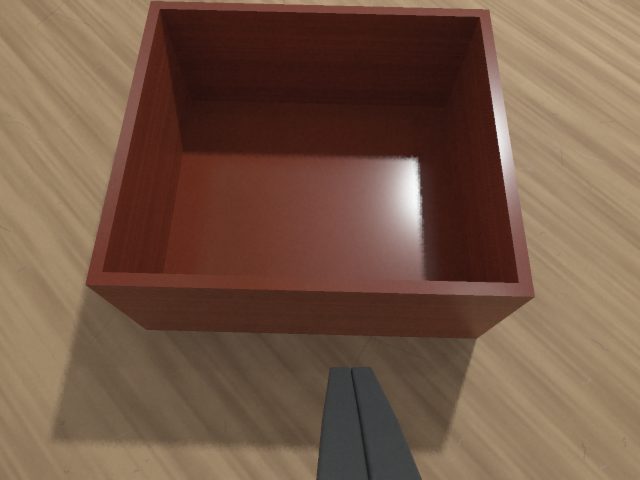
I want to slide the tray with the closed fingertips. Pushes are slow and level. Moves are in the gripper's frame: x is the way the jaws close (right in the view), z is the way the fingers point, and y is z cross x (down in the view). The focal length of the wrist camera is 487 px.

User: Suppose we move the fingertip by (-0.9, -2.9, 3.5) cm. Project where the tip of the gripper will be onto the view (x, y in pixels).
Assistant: (318, 241)

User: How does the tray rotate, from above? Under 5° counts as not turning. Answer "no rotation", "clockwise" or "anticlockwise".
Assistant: no rotation
